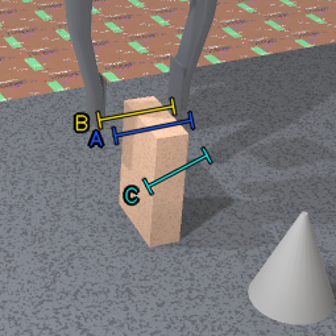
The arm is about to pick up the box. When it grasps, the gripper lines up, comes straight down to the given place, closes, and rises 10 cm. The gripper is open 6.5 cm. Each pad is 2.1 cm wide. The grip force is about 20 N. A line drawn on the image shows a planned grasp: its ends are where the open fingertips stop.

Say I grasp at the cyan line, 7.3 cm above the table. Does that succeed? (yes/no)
no
